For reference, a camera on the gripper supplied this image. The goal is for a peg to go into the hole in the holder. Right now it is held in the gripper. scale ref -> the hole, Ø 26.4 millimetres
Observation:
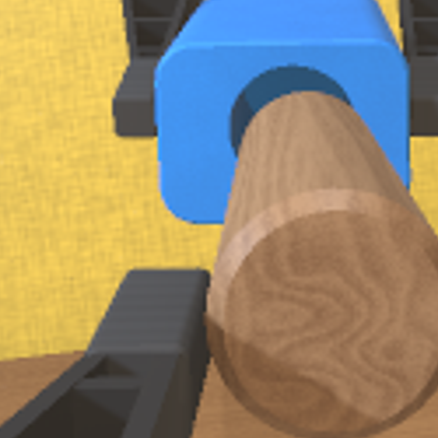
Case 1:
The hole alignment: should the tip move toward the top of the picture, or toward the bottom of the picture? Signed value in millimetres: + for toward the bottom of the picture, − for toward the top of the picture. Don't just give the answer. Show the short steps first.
Tip at x=307, y=157, hole at x=292, y=128
Gap along the axis ≈ 20.3 mm
Pushed straight in, it lands at x=307, y=130
Its miss has a component of 2.3 px toward the bottom of the picture
Scale that way ≈ 4.7 px/mm
Offset = 2.3 / 4.7 = 0.5 mm
Final answer: -0.5

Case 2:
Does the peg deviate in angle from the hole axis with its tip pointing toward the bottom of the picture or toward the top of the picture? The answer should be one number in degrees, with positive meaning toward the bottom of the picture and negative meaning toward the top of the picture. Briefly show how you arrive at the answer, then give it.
Tip at x=307, y=157
50 mm back along its center line: x=317, y=214
If it were straight, that would be at x=307, y=255
The difference has a component of 40.1 px toward the top of the picture
At about 6.72 px/mm, that's 40.1 / 6.72 = 6.0 mm
Its rear end leans asin(6.0 / 50) = 7° that way, so its tip points toward the bottom of the picture
Final answer: 7

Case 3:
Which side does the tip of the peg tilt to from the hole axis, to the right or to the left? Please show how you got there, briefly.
Tip at x=307, y=157
50 mm back along its center line: x=317, y=214
If it were straight, that would be at x=307, y=255
The difference has a component of 10.2 px to the right
At about 7.05 px/mm, that's 10.2 / 7.05 = 1.4 mm
Its rear end leans asin(1.4 / 50) = 2° that way, so its tip points to the left
Final answer: left

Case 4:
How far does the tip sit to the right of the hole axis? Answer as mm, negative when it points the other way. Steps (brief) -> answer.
Tip at x=307, y=157, hole at x=292, y=128
Gap along the axis ≈ 20.3 mm
Pushed straight in, it lands at x=307, y=130
Its miss has a component of 14.4 px to the right
Scale that way ≈ 4.85 px/mm
Offset = 14.4 / 4.85 = 3.0 mm
Final answer: 3.0
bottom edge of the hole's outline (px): x=293, y=189
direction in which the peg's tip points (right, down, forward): [-0.06, -0.06, 1.00]
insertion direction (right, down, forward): [-0.03, -0.18, 0.98]
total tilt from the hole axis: 7 deg
